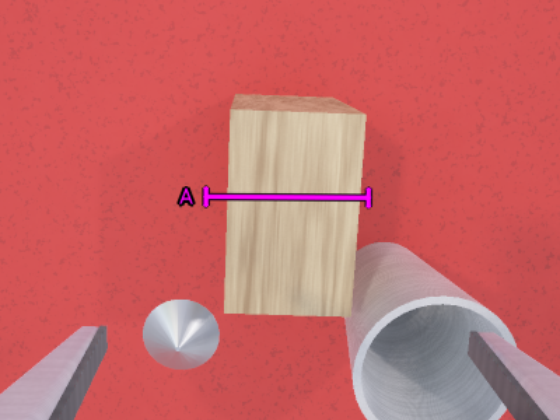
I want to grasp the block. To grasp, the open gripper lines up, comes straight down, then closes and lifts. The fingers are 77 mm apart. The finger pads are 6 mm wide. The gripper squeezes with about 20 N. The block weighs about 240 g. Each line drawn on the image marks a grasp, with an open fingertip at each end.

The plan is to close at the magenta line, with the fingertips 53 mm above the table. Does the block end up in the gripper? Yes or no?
Yes
